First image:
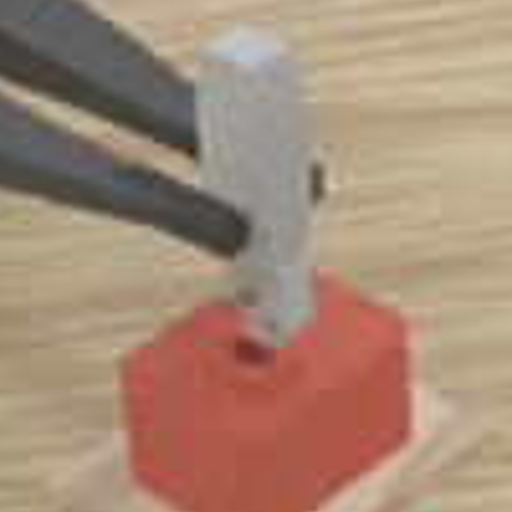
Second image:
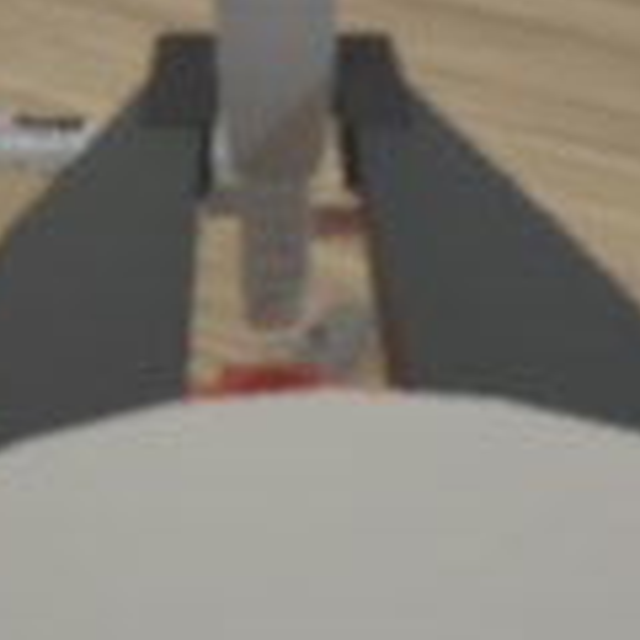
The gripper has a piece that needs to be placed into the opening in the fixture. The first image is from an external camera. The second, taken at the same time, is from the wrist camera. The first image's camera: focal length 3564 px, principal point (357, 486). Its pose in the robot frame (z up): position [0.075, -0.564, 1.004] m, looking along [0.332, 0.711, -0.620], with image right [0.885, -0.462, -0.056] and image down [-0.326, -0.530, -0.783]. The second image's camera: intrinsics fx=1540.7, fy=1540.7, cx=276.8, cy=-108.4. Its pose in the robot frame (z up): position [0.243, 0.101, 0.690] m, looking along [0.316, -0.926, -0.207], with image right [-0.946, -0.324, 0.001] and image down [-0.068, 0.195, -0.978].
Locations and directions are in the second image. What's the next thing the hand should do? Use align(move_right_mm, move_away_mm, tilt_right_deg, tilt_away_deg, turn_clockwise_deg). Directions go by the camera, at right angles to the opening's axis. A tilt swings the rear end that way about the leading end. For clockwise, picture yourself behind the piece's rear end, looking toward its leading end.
align(-0.3, -6.2, 0, 0, 0)

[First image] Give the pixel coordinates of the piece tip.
(271, 333)

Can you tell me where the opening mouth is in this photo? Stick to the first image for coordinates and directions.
(252, 349)

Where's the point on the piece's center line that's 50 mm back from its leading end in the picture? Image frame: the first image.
(252, 112)

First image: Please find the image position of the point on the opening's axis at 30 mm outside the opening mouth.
(240, 221)

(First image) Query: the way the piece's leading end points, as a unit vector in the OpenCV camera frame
[0.06, 0.78, 0.62]

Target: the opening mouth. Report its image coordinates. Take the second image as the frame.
(271, 393)

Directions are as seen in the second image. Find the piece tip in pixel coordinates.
(273, 311)

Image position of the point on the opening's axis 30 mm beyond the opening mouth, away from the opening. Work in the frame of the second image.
(271, 144)

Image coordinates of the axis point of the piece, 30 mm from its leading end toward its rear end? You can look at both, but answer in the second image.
(274, 65)

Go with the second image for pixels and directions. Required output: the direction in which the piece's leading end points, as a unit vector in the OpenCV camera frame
[0.00, 0.98, 0.21]

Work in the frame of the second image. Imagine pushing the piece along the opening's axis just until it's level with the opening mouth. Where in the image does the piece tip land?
(273, 365)

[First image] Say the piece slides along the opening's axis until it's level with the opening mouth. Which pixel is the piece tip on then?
(274, 362)
